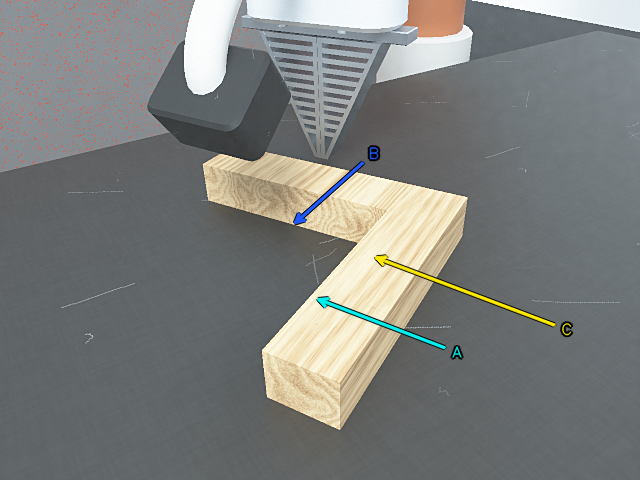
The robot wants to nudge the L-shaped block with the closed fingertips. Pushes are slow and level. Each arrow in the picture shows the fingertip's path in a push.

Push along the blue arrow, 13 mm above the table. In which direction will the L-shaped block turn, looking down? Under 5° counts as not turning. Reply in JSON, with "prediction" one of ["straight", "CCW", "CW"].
{"prediction": "CCW"}
